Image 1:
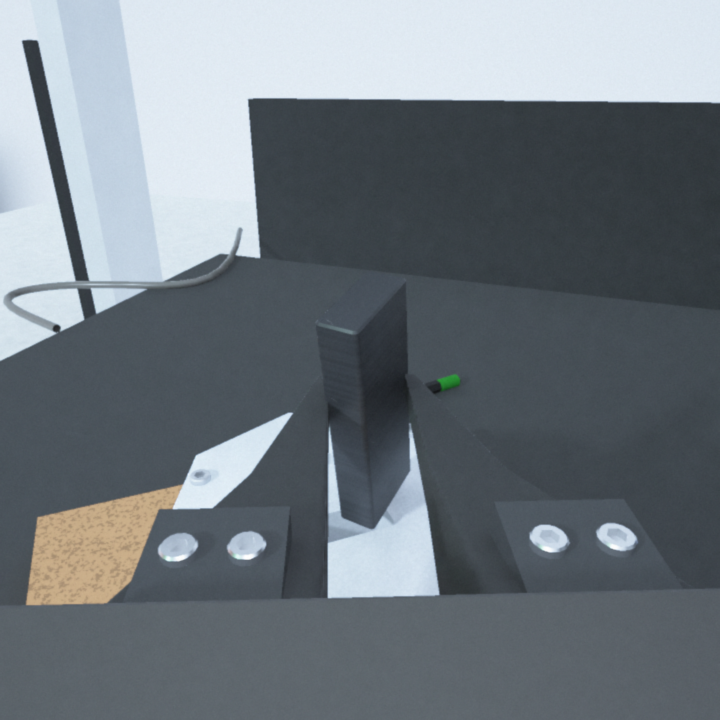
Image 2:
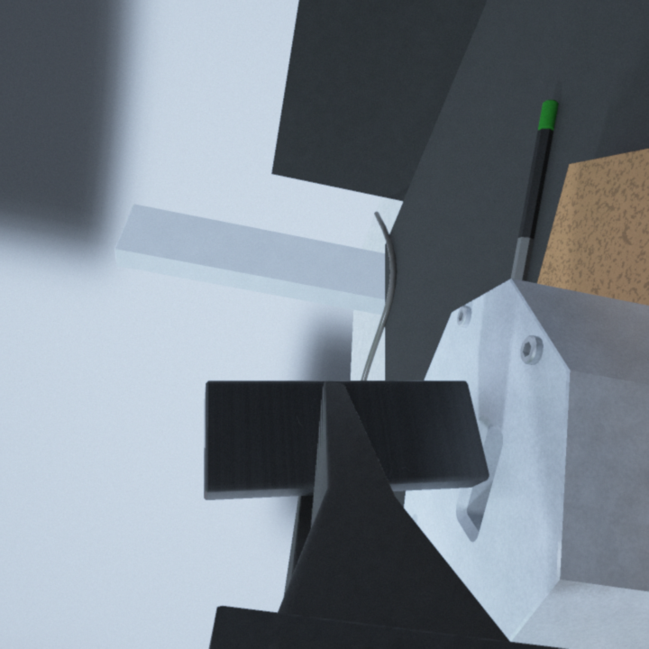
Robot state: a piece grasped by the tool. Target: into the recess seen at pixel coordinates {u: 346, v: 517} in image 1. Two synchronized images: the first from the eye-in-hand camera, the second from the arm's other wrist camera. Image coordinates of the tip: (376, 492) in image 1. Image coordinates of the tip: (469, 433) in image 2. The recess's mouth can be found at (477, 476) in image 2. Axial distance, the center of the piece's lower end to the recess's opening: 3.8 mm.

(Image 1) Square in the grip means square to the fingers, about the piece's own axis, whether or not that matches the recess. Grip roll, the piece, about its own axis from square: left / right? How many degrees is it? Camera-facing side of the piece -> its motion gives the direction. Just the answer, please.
left, 31 deg
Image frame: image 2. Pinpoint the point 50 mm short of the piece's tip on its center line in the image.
(256, 438)
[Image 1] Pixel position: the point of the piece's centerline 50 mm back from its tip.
(365, 341)
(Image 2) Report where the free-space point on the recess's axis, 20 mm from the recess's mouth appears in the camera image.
(395, 463)
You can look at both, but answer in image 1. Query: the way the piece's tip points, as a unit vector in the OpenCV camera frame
[0.08, 0.80, 0.60]
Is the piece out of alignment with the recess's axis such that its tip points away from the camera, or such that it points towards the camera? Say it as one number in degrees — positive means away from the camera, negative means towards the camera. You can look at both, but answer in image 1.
11
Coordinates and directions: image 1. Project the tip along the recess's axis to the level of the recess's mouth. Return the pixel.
(376, 503)
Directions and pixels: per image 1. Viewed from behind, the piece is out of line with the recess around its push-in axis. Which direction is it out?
Counterclockwise
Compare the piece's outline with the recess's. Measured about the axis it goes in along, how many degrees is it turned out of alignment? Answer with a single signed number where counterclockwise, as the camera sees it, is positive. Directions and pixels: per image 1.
+40 degrees
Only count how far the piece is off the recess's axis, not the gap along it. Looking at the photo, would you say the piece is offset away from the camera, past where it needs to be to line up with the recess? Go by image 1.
Yes
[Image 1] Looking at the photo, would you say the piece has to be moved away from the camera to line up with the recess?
No
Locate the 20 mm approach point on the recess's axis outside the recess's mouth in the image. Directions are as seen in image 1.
(345, 454)
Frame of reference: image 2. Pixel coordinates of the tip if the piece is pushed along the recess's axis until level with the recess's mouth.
(484, 435)
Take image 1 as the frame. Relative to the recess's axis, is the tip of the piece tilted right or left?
right
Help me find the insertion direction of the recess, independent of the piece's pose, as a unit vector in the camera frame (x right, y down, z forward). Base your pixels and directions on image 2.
[0.98, 0.18, 0.10]
